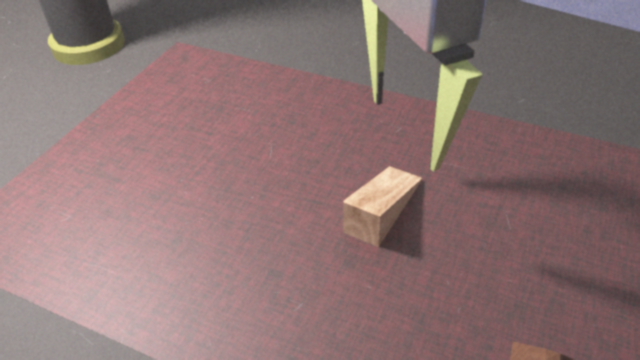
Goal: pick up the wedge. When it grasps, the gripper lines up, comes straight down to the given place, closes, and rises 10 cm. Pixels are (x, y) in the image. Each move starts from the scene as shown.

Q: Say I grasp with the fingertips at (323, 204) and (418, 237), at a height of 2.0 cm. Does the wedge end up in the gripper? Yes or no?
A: Yes

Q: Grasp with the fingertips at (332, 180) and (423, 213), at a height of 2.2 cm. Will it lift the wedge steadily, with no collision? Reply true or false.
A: true

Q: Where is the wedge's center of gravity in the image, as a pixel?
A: (378, 204)
